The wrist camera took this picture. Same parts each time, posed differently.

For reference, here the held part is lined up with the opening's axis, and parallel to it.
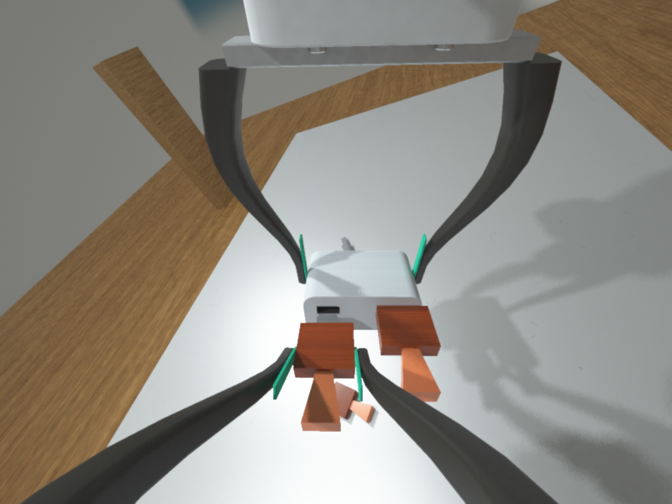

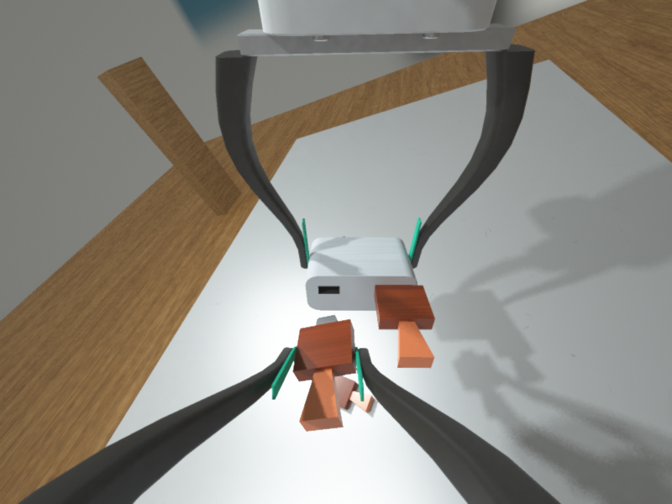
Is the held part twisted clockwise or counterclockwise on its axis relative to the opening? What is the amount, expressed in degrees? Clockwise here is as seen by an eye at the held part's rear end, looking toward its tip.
Counterclockwise, 15 degrees
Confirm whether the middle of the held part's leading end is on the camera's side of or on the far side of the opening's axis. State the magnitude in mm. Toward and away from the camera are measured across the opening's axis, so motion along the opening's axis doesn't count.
Far side, 4.6 mm

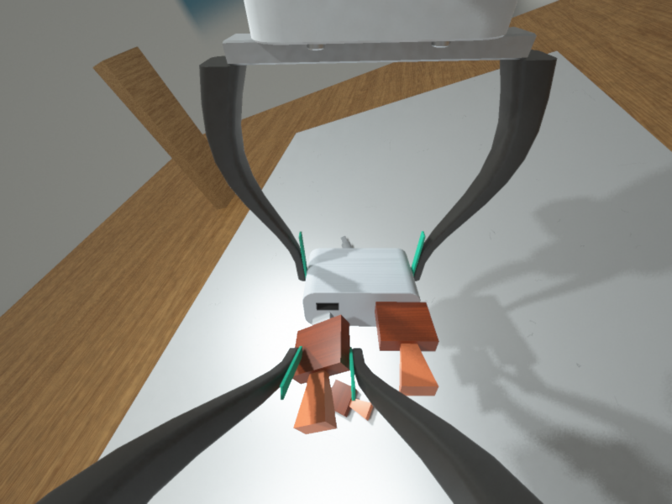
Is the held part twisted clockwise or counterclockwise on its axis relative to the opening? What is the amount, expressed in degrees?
Counterclockwise, 31 degrees
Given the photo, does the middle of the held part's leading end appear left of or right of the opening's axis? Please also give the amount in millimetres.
Left, 1.6 mm

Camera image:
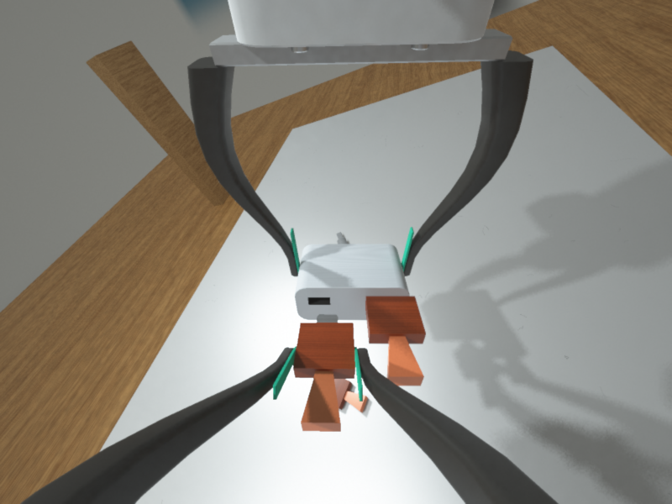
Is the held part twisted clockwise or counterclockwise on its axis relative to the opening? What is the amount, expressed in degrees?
0 degrees
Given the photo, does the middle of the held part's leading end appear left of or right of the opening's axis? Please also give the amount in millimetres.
Right, 5.3 mm

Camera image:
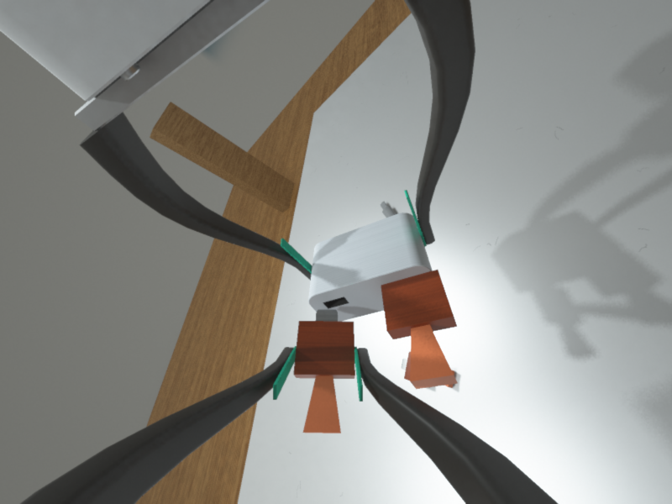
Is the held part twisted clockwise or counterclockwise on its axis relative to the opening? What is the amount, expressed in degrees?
Clockwise, 25 degrees
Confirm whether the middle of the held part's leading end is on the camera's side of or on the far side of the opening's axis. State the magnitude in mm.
Far side, 1.7 mm
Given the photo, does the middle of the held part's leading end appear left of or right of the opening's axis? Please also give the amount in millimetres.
Left, 4.3 mm

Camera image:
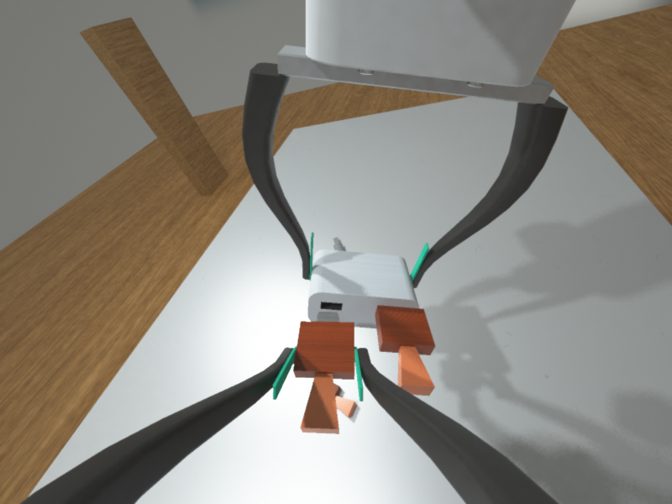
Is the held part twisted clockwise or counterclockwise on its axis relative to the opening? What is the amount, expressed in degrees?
Counterclockwise, 6 degrees
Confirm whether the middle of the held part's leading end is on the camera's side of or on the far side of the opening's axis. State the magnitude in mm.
Camera's side, 7.2 mm
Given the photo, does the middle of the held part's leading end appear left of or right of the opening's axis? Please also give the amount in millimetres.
Left, 1.4 mm

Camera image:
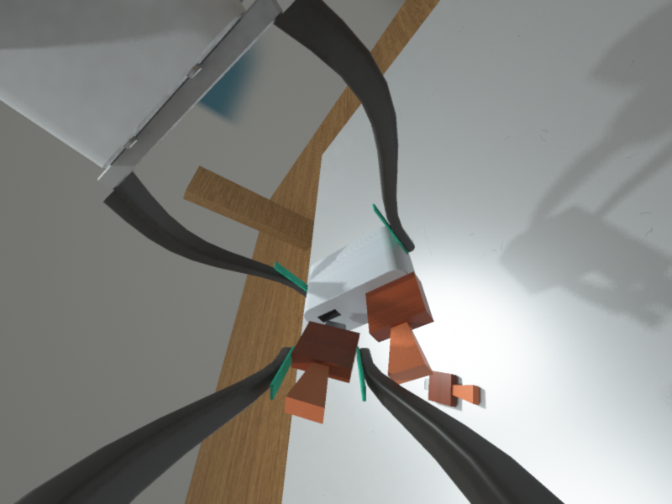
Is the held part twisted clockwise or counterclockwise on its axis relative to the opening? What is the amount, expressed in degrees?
Clockwise, 39 degrees
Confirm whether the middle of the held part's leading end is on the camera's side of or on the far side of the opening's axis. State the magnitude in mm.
Far side, 0.6 mm
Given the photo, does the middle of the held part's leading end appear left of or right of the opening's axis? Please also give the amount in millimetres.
Right, 4.3 mm

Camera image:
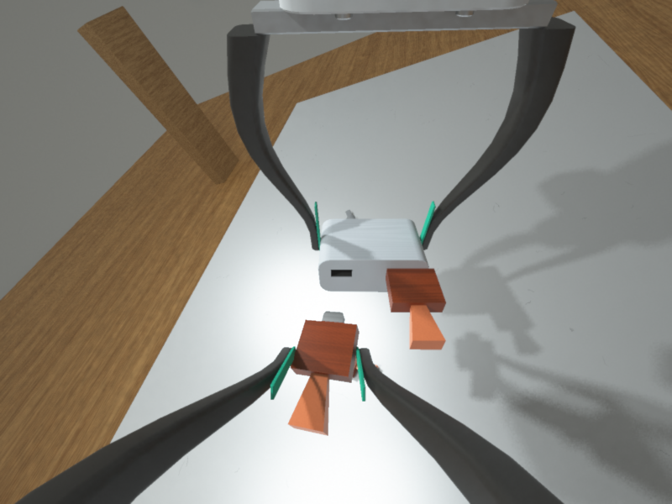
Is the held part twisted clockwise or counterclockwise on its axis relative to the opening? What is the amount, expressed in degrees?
Counterclockwise, 10 degrees
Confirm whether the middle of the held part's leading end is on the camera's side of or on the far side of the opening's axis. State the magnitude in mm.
Far side, 2.3 mm
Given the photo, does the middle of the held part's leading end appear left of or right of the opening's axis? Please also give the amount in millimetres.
Left, 3.1 mm
